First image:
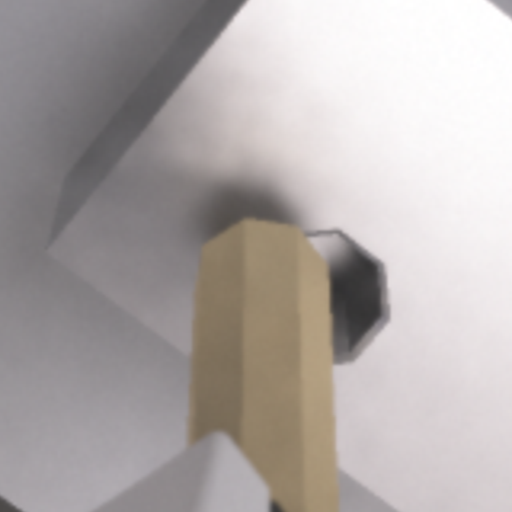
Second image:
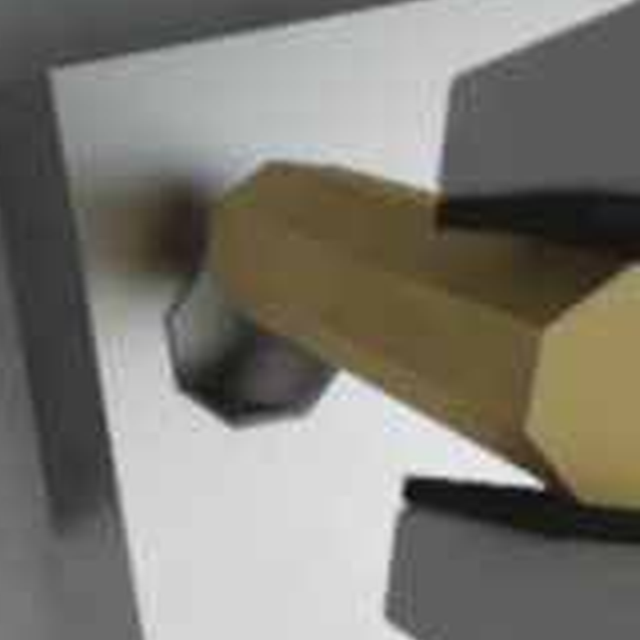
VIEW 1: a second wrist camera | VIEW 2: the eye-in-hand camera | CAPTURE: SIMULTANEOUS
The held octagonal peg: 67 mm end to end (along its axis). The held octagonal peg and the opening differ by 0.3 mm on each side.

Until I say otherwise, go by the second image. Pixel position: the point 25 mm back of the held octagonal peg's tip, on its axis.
[393, 282]
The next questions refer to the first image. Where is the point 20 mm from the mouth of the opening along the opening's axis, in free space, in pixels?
[321, 376]
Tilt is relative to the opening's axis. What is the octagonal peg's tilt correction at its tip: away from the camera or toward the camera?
The tip needs 9° away from the camera.
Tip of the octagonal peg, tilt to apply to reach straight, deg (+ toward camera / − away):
-9°
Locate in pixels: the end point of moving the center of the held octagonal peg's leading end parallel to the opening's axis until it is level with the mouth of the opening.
[260, 248]
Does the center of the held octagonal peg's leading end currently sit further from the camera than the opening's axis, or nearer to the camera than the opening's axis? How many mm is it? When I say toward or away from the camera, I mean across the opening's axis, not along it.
nearer, 5 mm
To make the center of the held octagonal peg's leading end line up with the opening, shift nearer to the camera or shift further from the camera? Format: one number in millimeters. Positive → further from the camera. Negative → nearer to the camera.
5
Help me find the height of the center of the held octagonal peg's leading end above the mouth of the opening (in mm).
8 mm
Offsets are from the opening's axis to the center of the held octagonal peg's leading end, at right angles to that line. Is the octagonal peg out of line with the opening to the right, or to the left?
left
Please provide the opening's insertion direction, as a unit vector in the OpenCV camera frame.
[0.00, -0.37, 0.93]
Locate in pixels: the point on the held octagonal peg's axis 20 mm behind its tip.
[260, 388]
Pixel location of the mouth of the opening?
[316, 299]
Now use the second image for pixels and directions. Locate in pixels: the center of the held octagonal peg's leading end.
[291, 240]
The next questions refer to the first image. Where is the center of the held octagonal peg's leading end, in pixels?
[260, 278]
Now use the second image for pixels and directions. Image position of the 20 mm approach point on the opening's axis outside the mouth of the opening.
[358, 347]
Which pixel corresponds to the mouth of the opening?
[257, 337]
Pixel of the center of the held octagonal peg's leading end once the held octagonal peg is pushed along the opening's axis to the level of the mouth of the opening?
[250, 241]
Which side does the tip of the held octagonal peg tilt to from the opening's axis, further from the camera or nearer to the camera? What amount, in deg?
further, 5°
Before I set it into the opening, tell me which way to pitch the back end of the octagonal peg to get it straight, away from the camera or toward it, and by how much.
Away from the camera by 5°
